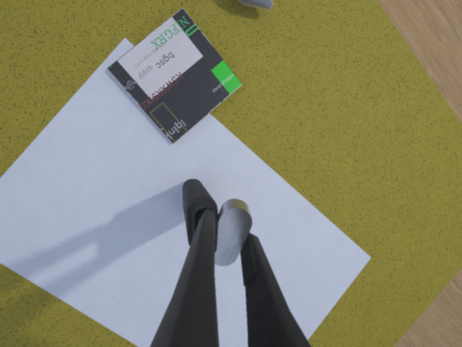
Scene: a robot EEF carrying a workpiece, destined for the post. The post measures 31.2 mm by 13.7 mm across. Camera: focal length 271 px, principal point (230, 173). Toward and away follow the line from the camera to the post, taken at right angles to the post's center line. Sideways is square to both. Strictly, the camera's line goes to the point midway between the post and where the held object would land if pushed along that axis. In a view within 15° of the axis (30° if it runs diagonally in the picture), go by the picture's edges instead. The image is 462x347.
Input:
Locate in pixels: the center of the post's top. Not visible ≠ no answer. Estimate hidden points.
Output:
(204, 230)

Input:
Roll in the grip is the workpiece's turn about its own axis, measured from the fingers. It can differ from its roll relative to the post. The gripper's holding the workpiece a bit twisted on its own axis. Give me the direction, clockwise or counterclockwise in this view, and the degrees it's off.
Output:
Counterclockwise, 8°

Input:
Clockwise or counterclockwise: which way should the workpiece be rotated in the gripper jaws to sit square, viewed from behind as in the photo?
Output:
Clockwise

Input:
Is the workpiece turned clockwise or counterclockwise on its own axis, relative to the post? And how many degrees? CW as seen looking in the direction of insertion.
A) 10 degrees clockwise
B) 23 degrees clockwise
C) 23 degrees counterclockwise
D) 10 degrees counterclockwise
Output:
B

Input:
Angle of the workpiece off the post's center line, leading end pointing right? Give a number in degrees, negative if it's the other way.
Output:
13

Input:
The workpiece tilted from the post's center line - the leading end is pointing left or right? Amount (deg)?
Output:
13 degrees right

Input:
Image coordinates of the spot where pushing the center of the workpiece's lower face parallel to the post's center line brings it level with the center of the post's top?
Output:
(225, 221)

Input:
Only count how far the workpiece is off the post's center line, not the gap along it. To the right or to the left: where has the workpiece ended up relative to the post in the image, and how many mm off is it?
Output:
To the right, 13.7 mm

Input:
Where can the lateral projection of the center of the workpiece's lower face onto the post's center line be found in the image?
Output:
(206, 235)

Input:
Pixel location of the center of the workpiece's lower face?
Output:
(228, 226)
